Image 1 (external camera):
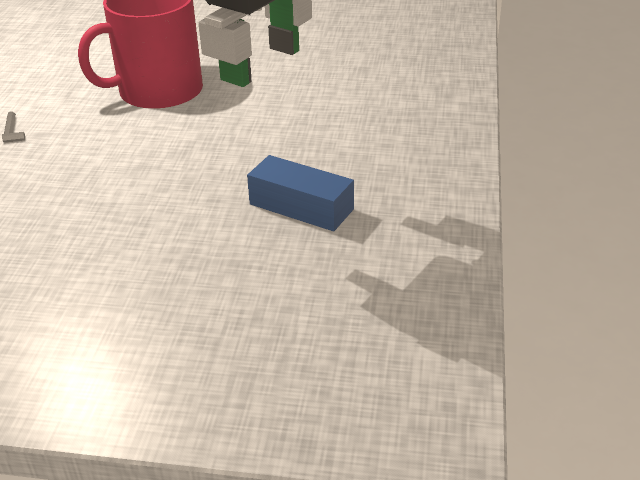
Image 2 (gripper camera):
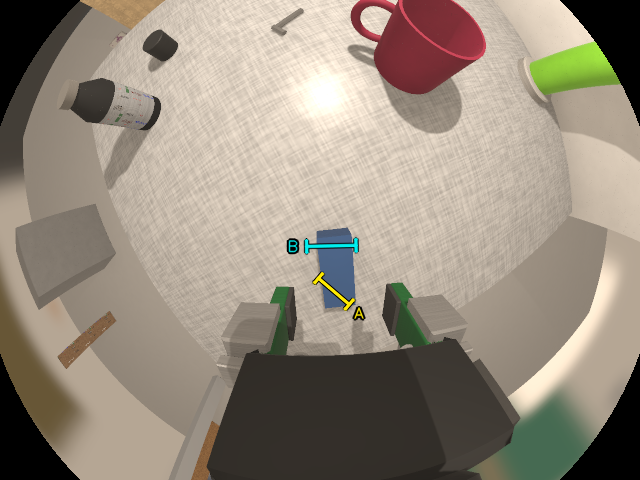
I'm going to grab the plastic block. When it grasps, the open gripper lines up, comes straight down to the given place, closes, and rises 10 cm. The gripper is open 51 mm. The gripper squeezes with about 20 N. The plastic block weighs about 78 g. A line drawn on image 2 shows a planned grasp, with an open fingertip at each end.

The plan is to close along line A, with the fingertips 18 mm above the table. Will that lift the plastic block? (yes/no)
no
